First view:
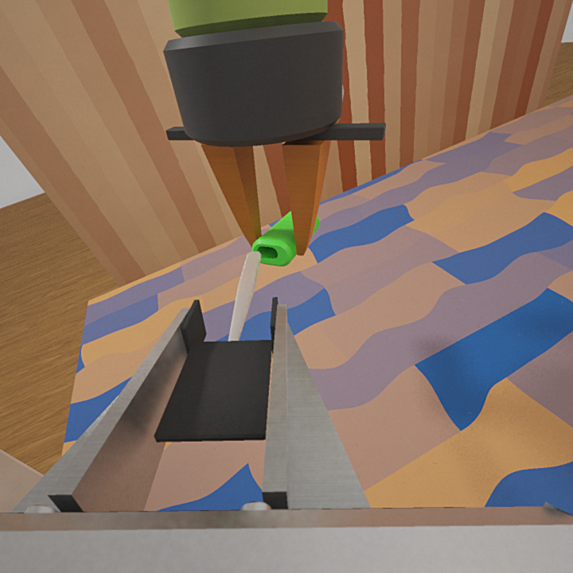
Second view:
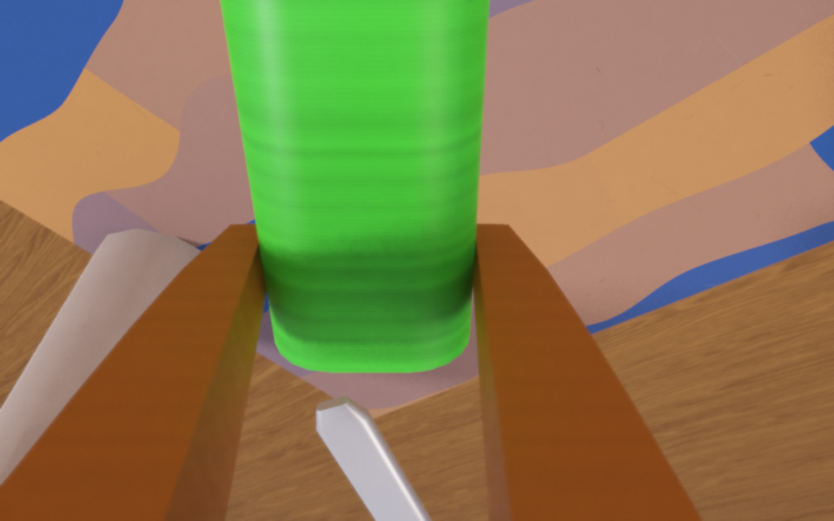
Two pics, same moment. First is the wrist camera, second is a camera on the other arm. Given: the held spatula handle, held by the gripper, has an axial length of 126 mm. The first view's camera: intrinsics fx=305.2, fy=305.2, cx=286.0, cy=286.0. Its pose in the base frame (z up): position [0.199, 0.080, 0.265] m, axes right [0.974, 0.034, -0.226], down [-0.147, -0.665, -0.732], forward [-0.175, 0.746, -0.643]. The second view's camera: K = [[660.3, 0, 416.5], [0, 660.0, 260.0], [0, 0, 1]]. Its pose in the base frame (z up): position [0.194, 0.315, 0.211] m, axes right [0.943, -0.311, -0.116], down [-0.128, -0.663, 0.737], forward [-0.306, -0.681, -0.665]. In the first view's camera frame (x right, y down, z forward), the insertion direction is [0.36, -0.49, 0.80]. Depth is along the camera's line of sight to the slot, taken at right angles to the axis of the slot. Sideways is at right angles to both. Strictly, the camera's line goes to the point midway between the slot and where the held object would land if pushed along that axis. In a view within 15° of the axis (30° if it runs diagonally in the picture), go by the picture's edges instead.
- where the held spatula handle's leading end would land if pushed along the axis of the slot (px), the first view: [260, 247]
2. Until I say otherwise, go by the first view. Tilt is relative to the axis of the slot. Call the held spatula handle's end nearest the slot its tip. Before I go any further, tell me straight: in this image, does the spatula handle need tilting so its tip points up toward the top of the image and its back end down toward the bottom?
No
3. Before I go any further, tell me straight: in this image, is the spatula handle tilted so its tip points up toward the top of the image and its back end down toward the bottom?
Yes
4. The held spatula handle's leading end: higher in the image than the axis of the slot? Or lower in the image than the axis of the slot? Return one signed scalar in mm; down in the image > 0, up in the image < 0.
-5.6
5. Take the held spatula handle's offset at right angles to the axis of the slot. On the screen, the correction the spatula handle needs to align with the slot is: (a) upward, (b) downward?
(b) downward
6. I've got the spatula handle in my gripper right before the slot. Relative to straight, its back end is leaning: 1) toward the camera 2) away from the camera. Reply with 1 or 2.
1
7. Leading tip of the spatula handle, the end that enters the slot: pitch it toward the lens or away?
Toward the lens
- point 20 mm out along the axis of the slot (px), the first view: [253, 266]
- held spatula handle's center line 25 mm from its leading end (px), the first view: [250, 270]
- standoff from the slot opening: 8.8 mm
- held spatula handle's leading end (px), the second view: [332, 403]
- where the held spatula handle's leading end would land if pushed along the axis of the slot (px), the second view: [327, 360]
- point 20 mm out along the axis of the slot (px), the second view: [365, 435]
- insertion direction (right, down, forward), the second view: [0.00, -0.83, -0.56]
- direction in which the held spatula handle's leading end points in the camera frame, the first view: [0.01, -0.49, 0.87]
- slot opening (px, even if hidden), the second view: [359, 343]
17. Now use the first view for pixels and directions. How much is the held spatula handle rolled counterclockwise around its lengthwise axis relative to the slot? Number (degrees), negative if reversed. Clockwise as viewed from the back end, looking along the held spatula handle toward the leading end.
0
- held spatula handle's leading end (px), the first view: [254, 252]
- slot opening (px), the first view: [267, 253]
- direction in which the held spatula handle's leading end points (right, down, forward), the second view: [-0.35, -0.78, -0.51]
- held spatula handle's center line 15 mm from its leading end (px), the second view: [370, 465]
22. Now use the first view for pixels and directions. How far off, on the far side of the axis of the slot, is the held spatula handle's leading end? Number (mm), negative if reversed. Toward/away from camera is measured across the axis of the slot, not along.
+0.6
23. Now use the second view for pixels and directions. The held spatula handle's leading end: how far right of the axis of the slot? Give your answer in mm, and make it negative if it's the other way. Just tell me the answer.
-4.8
